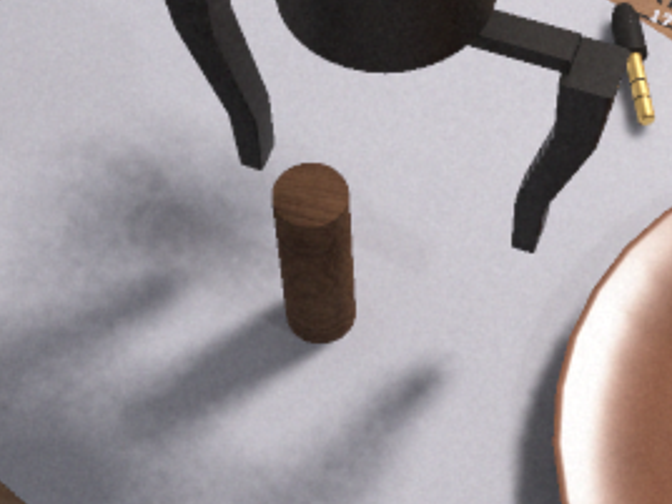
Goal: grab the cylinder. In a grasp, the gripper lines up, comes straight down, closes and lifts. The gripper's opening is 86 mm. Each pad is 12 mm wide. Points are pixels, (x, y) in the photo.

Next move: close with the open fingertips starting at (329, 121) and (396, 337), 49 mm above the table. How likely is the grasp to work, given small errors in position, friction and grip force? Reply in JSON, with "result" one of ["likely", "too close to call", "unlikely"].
{"result": "unlikely"}
